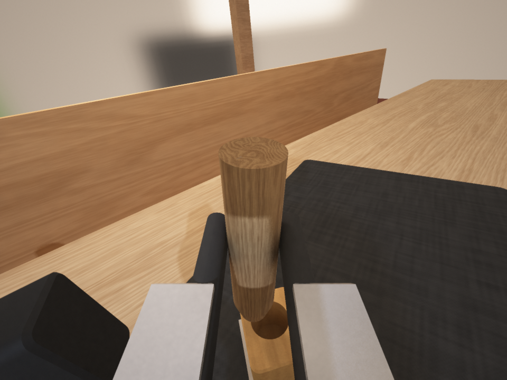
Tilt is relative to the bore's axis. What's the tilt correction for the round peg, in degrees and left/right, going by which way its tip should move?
5.1° right

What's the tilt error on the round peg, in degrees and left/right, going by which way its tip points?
5.1° left

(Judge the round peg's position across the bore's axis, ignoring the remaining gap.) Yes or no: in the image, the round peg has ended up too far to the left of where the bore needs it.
Yes

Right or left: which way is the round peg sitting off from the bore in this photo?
left

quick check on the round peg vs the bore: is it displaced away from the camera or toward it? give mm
away from the camera, 3 mm

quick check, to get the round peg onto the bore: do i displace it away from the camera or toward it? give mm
toward the camera, 3 mm

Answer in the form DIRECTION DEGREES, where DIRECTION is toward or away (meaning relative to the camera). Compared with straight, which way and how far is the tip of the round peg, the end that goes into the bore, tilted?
away 5.5

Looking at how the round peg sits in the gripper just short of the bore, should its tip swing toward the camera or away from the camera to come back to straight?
Its tip should swing 5.5° toward the camera.

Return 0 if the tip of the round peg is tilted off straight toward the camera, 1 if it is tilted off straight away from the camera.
1
